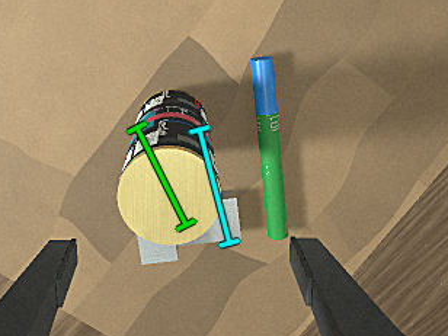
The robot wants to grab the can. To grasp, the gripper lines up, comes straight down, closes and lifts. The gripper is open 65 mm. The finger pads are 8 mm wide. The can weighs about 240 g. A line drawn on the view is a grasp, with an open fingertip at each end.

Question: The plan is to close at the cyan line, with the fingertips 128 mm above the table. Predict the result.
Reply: It slips out as the fingers close.
